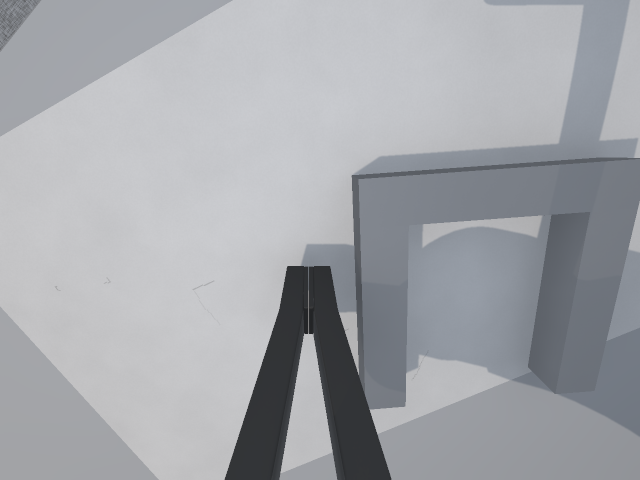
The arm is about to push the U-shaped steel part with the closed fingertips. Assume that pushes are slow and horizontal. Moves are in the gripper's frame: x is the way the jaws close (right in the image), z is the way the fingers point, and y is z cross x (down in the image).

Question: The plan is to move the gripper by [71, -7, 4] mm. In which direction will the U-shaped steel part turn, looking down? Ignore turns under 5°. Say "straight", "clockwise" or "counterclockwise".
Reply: straight
